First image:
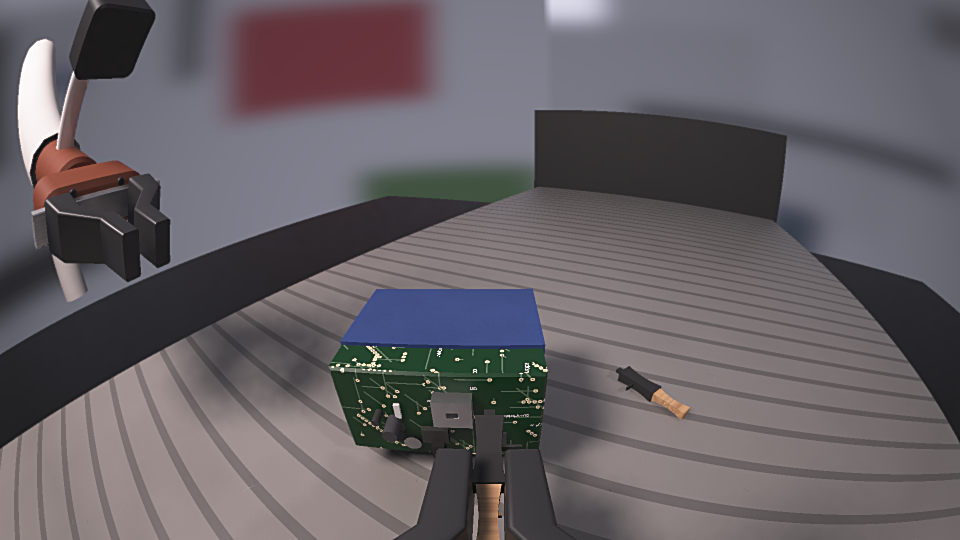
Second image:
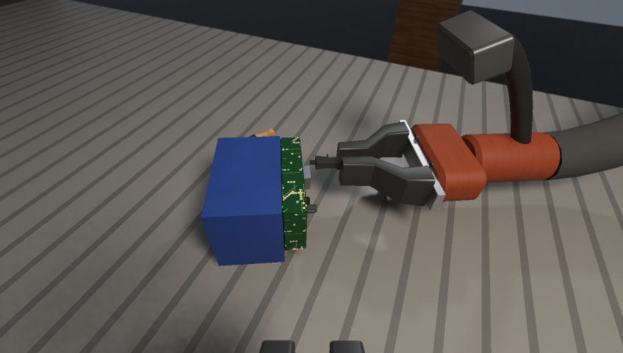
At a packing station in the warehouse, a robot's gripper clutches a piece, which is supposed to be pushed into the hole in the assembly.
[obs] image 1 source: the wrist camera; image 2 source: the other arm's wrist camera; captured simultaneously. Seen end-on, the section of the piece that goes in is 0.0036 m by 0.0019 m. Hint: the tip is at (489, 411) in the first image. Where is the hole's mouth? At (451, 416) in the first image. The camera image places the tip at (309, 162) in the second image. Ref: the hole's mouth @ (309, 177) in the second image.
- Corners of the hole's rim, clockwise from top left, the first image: (445, 413), (457, 413), (458, 418), (446, 418)
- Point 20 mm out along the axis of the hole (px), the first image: (445, 462)
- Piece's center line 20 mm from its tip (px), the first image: (488, 461)
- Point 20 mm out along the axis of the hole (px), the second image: (335, 176)
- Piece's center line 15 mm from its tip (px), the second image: (328, 162)
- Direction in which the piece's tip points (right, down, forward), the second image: [-0.99, -0.01, -0.14]
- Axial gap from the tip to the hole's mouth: 1 mm
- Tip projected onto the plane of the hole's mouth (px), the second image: (308, 162)
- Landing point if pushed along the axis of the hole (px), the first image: (489, 409)
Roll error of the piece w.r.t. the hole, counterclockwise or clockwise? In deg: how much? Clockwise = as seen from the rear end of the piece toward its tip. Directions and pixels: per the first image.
Unclear from this view: somewhere between 13° clockwise and 20° counterclockwise. A closer look or another angle would help.
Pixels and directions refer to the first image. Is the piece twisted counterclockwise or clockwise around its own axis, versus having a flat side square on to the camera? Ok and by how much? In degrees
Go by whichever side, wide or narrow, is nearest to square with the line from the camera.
Can't tell exactly from this view: probably between 4° clockwise and 29° counterclockwise. A closer look or another angle would help.
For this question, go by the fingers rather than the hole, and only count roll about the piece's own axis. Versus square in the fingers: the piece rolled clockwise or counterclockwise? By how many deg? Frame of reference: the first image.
Can't tell exactly from this view: probably between 18° clockwise and 15° counterclockwise. I'd look again from closer, or from another side.
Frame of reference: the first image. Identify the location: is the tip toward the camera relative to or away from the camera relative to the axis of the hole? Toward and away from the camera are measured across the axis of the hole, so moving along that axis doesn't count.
Toward
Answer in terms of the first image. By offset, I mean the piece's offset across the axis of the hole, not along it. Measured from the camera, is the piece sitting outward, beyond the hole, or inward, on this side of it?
Inward
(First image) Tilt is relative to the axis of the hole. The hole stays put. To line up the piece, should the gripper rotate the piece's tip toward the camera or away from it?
Rotate the tip 4° away from the camera.
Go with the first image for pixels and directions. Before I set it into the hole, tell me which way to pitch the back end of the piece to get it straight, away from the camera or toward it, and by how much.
Toward the camera by 4°
